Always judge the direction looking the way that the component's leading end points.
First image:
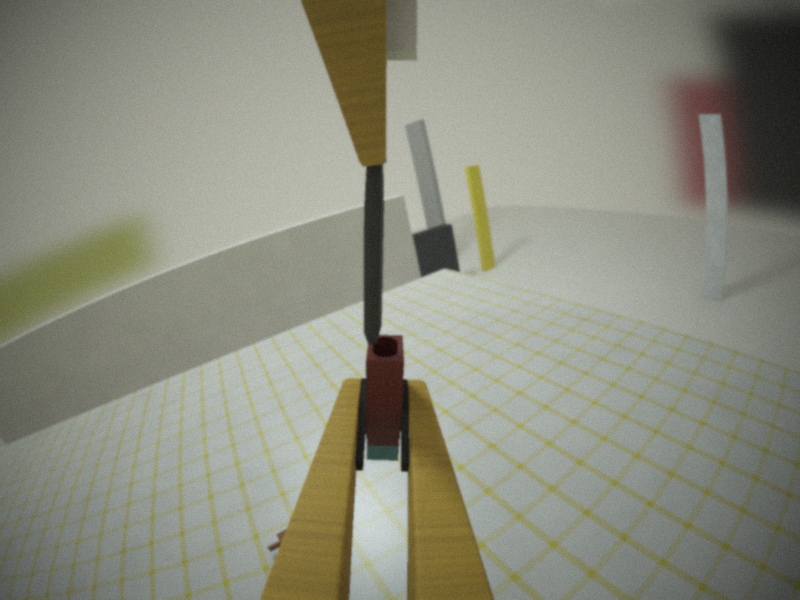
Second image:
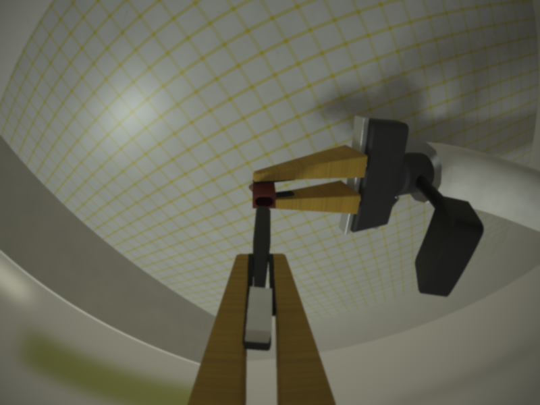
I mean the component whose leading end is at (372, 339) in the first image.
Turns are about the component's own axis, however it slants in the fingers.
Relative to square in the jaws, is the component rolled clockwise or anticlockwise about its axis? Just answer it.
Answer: clockwise
